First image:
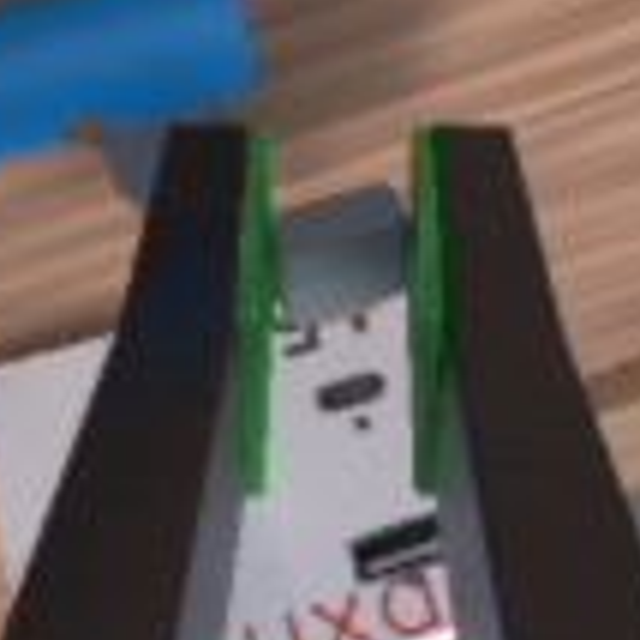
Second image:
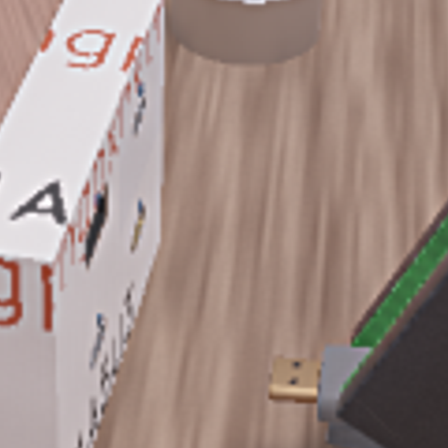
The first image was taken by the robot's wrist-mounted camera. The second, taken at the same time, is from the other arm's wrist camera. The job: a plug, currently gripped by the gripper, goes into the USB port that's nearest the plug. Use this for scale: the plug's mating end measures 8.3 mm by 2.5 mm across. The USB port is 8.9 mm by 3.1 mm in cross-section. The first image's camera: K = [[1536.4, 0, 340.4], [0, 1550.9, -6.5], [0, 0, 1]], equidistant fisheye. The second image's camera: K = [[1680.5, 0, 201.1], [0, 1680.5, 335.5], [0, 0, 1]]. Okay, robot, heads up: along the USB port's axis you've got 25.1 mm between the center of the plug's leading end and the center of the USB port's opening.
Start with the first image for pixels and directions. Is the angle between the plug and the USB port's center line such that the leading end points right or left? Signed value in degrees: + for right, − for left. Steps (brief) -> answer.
Leading end at (344, 310)
20 mm back along its center line: (339, 252)
If it were straight, that would be at (344, 242)
The difference has a component of 4.6 px left
At about 10.21 px/mm, that's 4.6 / 10.21 = 0.5 mm
Its back end leans asin(0.5 / 20) = 1° that way, so its leading end points right
Answer: 1
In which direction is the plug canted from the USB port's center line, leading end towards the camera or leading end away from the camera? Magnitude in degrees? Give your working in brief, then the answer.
Leading end at (344, 310)
20 mm back along its center line: (339, 252)
If it were straight, that would be at (344, 242)
The difference has a component of 9.7 px towards the camera
At about 9.53 px/mm, that's 9.7 / 9.53 = 1.0 mm
Its back end leans asin(1.0 / 20) = 3° that way, so its leading end points away from the camera
Answer: Away, 3 degrees
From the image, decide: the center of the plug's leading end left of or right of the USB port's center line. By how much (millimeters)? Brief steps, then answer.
Leading end at (344, 310), USB port at (351, 391)
Gap along the axis ≈ 25.1 mm
Pushed straight in, it lands at (343, 376)
Its miss has a component of 7.5 px left
Scale that way ≈ 8.02 px/mm
Offset = 7.5 / 8.02 = 0.9 mm
Answer: Left, 0.9 mm
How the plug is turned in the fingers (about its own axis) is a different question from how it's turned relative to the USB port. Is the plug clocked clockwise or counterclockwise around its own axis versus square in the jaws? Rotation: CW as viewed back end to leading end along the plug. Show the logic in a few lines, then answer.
Across its leading end, its midline runs from (308, 320) to (379, 299)
Square in the fingers, that would run from (306, 310) to (381, 309)
So it's rolled about 16° counterclockwise
Answer: Counterclockwise
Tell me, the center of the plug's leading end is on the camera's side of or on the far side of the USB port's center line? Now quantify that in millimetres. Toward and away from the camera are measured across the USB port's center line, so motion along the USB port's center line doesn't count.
Far side, 2.0 mm
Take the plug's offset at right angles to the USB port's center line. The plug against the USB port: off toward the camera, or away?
away
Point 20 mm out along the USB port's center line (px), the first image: (352, 341)
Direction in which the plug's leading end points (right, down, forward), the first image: [0.02, 0.47, 0.88]
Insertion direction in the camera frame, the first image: [0.00, 0.52, 0.86]
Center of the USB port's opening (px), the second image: (98, 343)
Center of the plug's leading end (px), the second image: (271, 378)
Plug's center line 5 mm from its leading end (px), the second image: (306, 381)
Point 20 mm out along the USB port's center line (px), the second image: (236, 362)
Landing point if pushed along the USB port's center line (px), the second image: (98, 353)
